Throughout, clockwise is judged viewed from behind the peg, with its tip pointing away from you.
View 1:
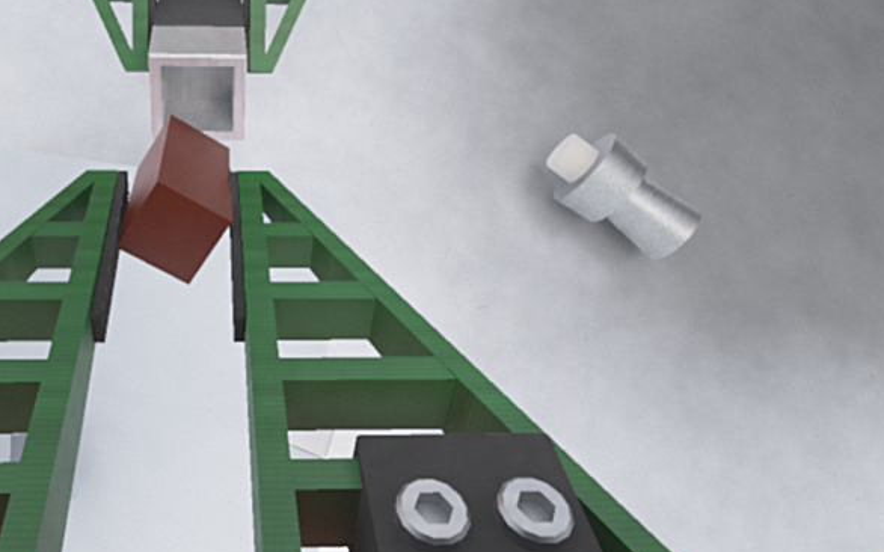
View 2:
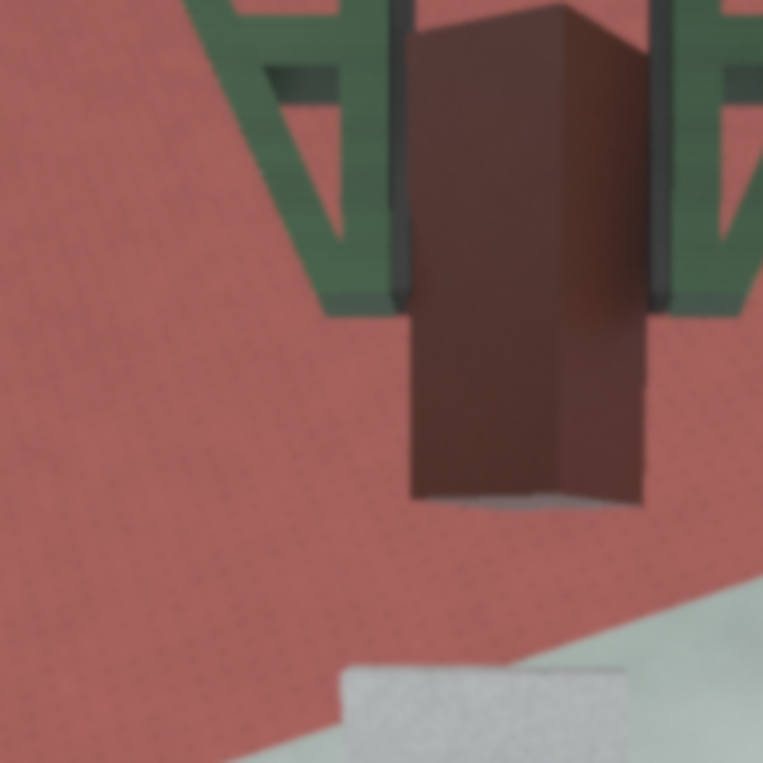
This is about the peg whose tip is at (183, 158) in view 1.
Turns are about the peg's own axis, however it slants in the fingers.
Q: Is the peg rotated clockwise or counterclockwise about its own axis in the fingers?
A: clockwise
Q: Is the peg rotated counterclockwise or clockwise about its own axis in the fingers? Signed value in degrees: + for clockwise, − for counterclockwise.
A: +31
